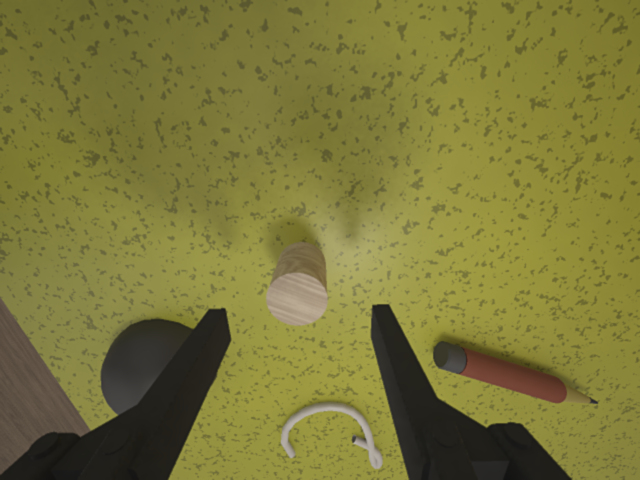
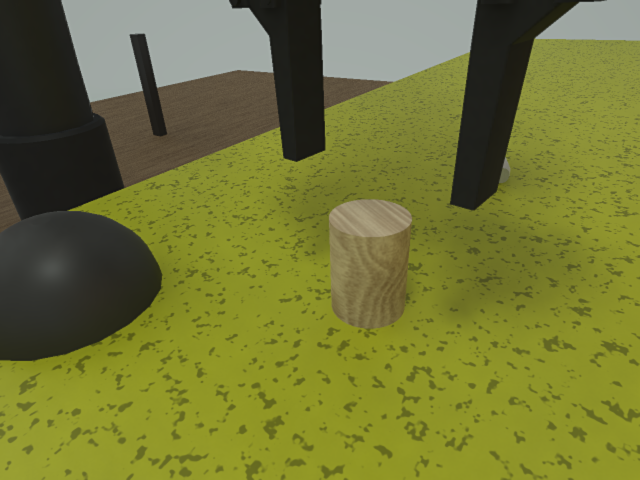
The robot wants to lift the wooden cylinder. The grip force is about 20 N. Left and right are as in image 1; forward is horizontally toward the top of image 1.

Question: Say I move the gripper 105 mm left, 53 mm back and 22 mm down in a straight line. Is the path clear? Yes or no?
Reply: Yes
